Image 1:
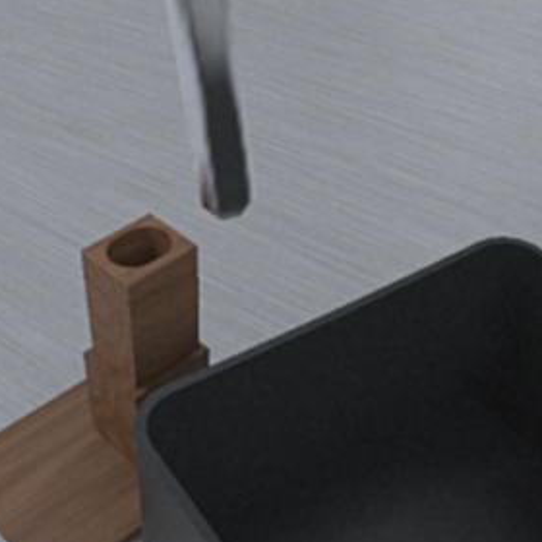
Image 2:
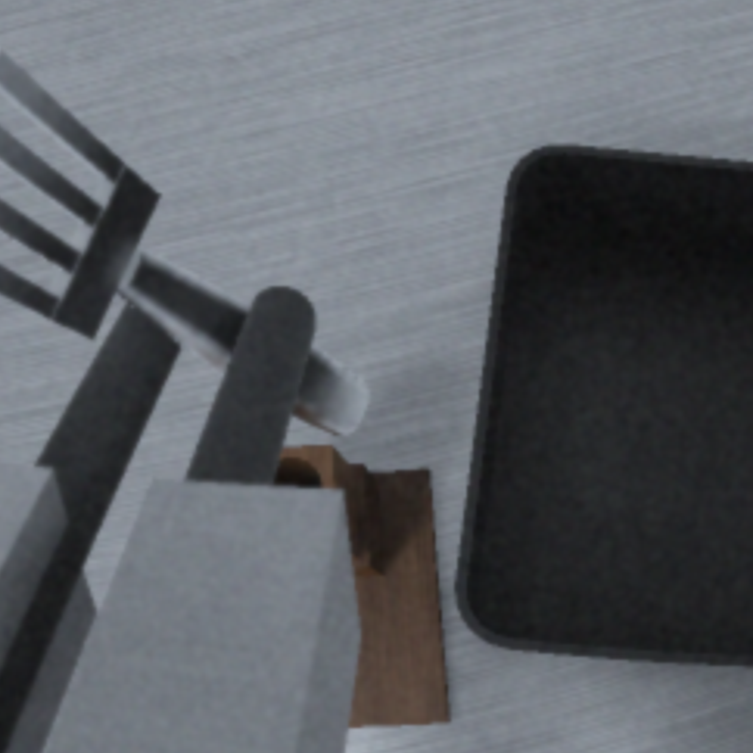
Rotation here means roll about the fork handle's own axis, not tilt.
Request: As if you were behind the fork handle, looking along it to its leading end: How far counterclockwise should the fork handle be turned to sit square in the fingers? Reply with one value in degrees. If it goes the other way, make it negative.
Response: +21
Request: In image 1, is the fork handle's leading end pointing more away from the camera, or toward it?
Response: Away
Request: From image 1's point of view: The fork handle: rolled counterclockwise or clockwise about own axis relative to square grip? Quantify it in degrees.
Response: Clockwise, 21°
